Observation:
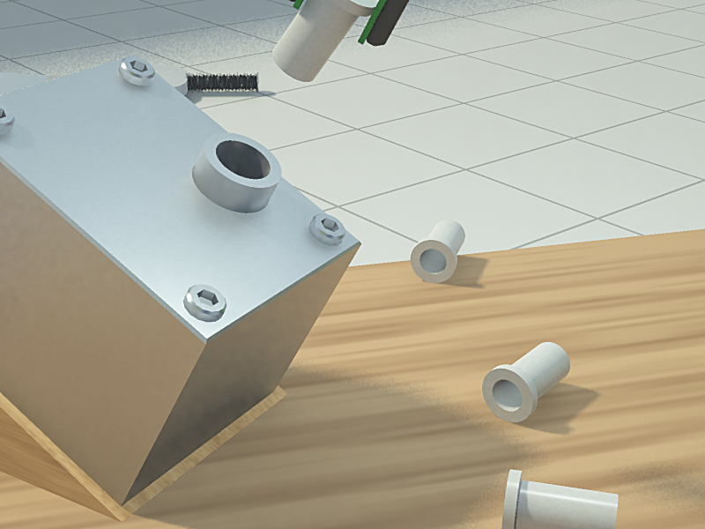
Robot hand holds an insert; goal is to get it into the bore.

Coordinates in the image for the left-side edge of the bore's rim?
(216, 146)

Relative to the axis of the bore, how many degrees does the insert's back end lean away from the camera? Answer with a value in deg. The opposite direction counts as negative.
-1

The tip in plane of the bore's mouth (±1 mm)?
No

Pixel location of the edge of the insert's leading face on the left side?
(272, 50)

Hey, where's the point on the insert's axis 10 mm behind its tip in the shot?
(323, 21)

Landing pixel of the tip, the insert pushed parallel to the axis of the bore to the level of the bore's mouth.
(251, 150)

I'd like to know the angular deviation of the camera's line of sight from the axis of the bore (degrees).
57 degrees

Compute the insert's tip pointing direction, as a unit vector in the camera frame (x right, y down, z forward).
[-0.53, 0.63, 0.56]

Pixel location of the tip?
(293, 64)

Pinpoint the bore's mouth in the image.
(243, 159)

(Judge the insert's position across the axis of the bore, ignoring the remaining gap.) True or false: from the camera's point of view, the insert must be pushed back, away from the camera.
False

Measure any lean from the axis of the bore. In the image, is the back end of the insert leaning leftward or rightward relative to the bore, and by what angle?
Rightward, 8°

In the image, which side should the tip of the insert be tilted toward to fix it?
Right
